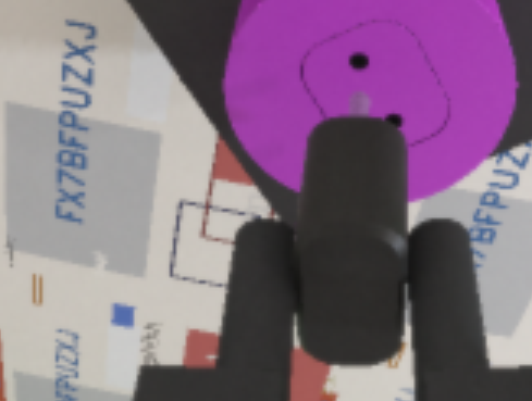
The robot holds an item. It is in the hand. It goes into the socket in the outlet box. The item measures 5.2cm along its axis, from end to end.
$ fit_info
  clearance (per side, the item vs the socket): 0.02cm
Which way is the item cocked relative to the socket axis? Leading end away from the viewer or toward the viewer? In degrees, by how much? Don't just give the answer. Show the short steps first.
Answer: If it were straight, the item would be seen about 35° from end-on
It's seen about 37° from end-on
Its rear end leans 37 - 35 = 2° away from the viewer, so its leading end points toward the viewer
Answer: Toward, 2°

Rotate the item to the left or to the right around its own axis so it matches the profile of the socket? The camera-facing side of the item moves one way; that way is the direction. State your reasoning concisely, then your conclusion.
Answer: Across its leading end, its midline runs from [350, 133] to [368, 133]
Matched to the socket, that would run from [351, 136] to [368, 130]
So it's rolled about 27° to the right
Answer: Left

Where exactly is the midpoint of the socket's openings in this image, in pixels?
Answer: [376, 92]

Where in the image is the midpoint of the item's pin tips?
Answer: [359, 133]

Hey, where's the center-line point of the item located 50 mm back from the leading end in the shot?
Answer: [350, 298]

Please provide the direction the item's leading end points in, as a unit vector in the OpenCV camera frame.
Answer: [0.04, -0.55, 0.84]

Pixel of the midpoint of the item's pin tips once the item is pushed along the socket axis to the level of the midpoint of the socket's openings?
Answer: [359, 95]
